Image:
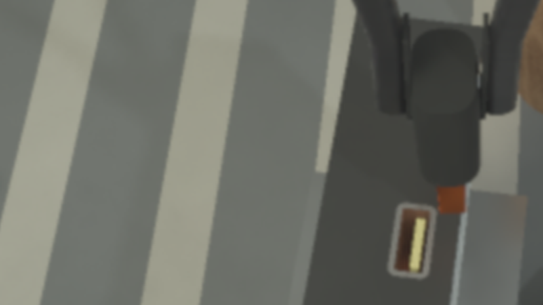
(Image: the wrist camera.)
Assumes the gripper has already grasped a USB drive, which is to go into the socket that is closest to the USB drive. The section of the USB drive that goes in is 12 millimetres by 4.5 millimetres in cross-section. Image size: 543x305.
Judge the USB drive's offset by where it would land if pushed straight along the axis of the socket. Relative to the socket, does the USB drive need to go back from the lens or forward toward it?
Forward toward the lens, 9 mm.

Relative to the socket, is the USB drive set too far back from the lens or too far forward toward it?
Too far back from the lens, 9 mm.

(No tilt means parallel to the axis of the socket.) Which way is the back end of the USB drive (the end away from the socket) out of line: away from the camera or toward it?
Toward it

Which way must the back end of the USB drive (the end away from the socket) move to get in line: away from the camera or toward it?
Away from the camera

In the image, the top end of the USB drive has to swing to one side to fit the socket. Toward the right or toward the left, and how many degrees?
Toward the right, 5°

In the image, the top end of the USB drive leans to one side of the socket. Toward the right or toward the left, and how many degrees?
Toward the left, 5°

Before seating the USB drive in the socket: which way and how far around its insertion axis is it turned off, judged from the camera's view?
counterclockwise 6°

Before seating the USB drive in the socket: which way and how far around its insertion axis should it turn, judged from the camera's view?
clockwise 6°

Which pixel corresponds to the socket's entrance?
(412, 240)

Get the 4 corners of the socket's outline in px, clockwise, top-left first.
(402, 207), (431, 210), (422, 273), (393, 270)

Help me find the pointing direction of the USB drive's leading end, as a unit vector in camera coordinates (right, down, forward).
[0.05, 0.30, 0.95]

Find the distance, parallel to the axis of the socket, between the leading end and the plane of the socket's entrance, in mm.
6 mm

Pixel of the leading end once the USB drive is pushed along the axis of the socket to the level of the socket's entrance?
(451, 199)

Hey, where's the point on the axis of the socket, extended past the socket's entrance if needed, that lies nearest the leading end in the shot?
(413, 222)
